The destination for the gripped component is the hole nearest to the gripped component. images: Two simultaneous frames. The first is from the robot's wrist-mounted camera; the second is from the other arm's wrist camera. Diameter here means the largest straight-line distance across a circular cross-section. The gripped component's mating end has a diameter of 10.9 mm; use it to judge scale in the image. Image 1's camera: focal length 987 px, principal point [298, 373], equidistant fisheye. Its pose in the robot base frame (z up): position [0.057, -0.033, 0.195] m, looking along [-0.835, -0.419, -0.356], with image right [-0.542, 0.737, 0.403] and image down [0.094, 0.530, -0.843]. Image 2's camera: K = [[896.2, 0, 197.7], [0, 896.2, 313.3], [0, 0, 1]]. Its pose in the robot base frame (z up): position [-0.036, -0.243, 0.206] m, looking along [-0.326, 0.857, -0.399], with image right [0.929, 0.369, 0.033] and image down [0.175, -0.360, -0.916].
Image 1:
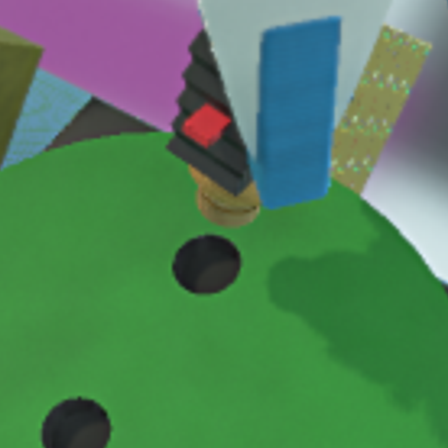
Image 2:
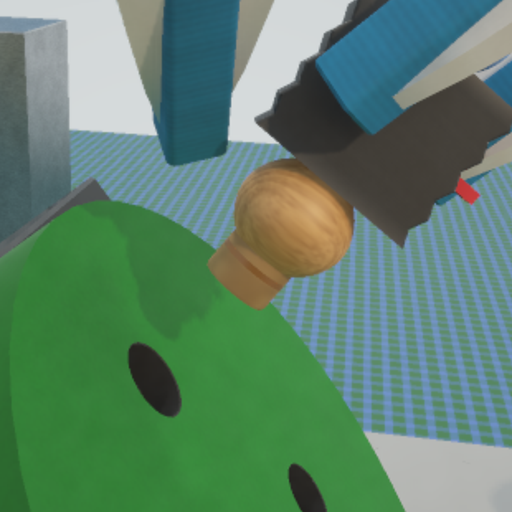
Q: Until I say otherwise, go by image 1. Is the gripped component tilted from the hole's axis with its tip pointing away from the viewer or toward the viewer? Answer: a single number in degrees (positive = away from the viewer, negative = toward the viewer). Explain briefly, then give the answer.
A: Tip at [227, 202]
10 mm back along its center line: [239, 165]
If it were straight, that would be at [219, 169]
The difference has a component of 1.0 px away from the viewer
At about 5.07 px/mm, that's 1.0 / 5.07 = 0.2 mm
Its tail end leans asin(0.2 / 10) = 1° that way, so its tip points toward the viewer
Final answer: -1
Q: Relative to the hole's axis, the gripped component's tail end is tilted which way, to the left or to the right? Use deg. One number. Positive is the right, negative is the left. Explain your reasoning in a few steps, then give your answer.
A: Tip at [227, 202]
10 mm back along its center line: [239, 165]
If it were straight, that would be at [219, 169]
The difference has a component of 20.0 px to the right
At about 6.27 px/mm, that's 20.0 / 6.27 = 3.2 mm
Its tail end leans asin(3.2 / 10) = 19° that way, so its tip points to the left
Final answer: 19
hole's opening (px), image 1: [206, 264]
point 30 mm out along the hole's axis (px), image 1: [179, 174]
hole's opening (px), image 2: [155, 379]
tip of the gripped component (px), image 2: [234, 286]
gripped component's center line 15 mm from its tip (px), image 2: [301, 209]
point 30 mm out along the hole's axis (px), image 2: [320, 281]
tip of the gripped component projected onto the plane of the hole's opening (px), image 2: [142, 343]
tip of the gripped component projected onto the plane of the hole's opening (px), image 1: [239, 253]
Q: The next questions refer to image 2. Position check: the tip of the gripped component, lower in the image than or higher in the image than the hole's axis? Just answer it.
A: higher
